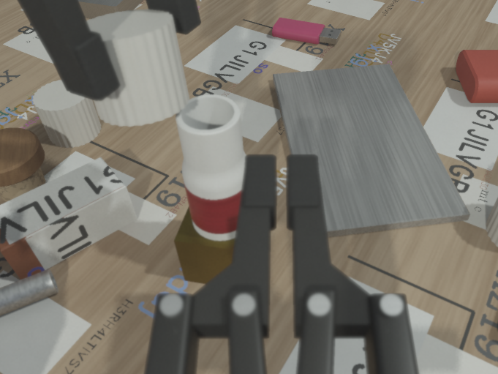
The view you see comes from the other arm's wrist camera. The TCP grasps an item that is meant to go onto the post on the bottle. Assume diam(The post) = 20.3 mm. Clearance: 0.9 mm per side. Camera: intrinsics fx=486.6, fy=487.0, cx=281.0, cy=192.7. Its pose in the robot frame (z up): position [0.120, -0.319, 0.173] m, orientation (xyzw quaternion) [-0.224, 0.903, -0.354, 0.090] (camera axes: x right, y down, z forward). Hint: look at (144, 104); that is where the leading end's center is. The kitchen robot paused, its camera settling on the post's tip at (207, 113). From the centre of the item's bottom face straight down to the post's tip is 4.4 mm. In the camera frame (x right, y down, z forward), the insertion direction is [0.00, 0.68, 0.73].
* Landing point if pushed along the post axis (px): (147, 116)

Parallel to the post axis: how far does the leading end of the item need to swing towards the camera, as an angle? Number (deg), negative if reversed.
-12

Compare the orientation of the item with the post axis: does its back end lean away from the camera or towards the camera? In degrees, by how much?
Away, 12°
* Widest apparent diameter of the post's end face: 62 px
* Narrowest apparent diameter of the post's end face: 38 px
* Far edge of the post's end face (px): (203, 95)

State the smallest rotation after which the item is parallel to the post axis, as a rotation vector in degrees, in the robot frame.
[-8, -9, 0]
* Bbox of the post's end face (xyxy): [176, 94, 238, 133]
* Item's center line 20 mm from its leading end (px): (127, 39)
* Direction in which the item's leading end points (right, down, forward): [0.08, 0.81, 0.59]

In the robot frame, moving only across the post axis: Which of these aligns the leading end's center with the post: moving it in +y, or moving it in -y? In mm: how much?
-y, 10.2 mm

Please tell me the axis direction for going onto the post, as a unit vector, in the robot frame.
[0.00, 0.00, -1.00]

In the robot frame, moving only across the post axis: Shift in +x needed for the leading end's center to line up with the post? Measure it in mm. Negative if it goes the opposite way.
-15.8
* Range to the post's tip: 15.7 cm
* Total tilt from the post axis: 12°
